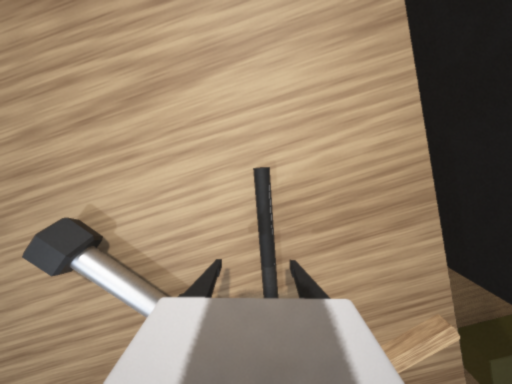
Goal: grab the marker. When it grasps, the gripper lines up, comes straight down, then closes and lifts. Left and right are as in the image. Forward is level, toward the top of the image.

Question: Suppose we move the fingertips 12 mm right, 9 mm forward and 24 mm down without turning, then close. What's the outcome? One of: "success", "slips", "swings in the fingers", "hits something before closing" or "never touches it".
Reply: never touches it

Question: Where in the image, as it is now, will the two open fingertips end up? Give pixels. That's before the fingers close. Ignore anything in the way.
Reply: [238, 240] and [298, 241]
